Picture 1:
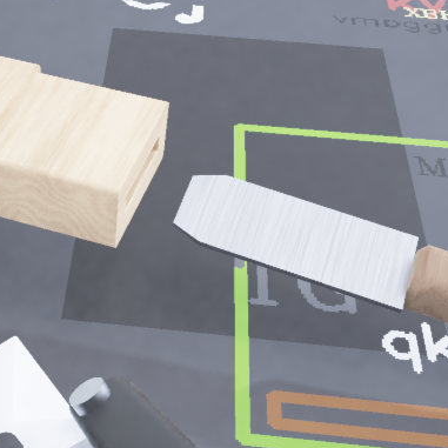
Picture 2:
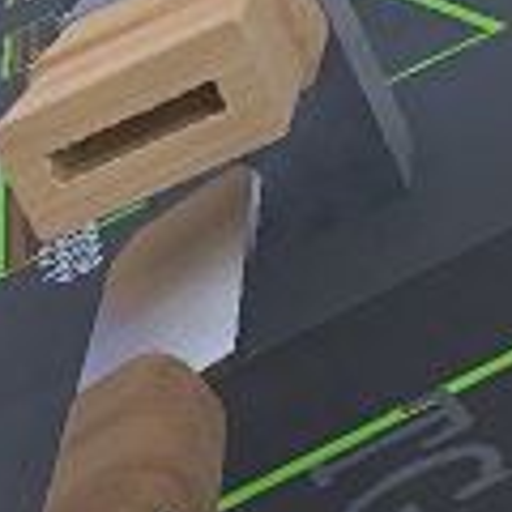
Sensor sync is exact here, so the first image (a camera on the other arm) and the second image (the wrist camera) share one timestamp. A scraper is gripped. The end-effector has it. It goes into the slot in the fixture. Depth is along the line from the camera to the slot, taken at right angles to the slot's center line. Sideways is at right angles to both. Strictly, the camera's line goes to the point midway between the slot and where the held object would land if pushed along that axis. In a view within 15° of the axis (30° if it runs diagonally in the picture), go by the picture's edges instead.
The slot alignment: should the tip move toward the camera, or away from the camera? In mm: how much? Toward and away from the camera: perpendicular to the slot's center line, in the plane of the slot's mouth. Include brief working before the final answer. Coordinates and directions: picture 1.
Picture 1: tip at x=183, y=199, slot at x=142, y=173
Picture 2: tip at x=189, y=199, slot at x=135, y=133
Let g be the gap along the axis, d the offset away from picture 1's camera, and s the offset downward in picture 1
s ≈ 4.1 mm
In picture 1 it looks 12.0 mm out along the axis: 0.98 g + 0.2 d = 12.0
In picture 2 it looks 11.1 mm across the axis (right is positive): 0.96 d + 0.29 s = 11.1
Solving: g = 10.1 mm, d = 10.3 mm
So: Toward, 10.3 mm

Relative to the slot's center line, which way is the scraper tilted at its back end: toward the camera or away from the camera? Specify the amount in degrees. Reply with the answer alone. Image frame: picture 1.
Away, 4°

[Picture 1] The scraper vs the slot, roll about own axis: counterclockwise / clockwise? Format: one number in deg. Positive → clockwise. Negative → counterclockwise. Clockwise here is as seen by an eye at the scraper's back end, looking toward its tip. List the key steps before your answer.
Across its tip, its midline runs from x=173, y=223 to x=192, y=176
Matched to the slot, that would run from x=174, y=219 to x=191, y=180
So it's rolled about 10° counterclockwise
So: -10

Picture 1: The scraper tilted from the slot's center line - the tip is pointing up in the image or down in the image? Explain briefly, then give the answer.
Tip at x=183, y=199
50 mm back along its center line: x=369, y=261
If it were straight, that would be at x=375, y=248
The difference has a component of 14.3 px down in the image
At about 4.01 px/mm, that's 14.3 / 4.01 = 3.6 mm
Its back end leans asin(3.6 / 50) = 4° that way, so its tip points up in the image
So: Up
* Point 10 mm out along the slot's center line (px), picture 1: x=180, y=182
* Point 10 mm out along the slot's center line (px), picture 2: x=124, y=152
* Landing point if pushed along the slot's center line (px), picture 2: x=198, y=178
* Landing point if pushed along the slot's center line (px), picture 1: x=146, y=190

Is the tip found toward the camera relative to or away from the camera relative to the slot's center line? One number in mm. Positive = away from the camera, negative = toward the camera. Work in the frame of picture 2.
1.7

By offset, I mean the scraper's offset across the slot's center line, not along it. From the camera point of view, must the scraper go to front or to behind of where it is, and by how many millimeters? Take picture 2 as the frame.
To front, 1.7 mm
